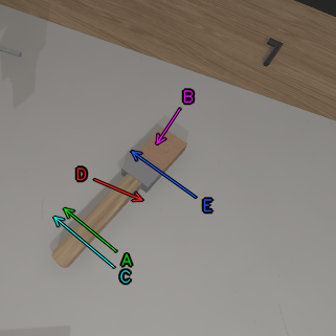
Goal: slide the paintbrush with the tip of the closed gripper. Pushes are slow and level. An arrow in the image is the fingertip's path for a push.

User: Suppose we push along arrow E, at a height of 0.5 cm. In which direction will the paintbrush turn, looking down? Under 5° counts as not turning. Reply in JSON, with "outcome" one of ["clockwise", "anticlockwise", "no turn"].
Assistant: {"outcome": "anticlockwise"}
